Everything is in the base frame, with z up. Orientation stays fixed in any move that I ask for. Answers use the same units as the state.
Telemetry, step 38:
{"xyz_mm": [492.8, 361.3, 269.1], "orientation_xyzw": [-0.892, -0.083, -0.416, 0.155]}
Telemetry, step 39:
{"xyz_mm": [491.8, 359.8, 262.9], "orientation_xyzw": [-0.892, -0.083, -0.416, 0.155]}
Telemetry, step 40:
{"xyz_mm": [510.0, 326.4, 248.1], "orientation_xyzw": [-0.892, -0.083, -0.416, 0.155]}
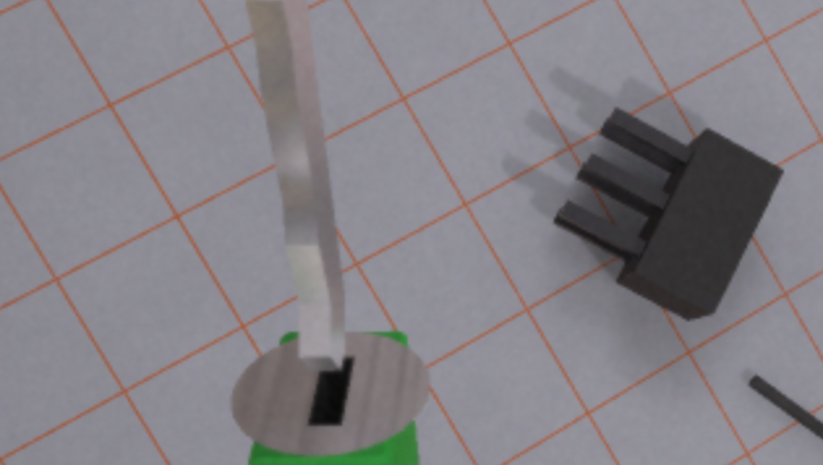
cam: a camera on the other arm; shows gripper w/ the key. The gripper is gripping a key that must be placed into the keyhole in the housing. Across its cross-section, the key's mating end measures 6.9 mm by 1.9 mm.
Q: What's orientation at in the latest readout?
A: [-0.892, -0.083, -0.416, 0.155]
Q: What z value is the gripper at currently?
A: 248.1 mm
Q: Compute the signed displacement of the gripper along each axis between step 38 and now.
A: [17.2, -34.9, -21.0]
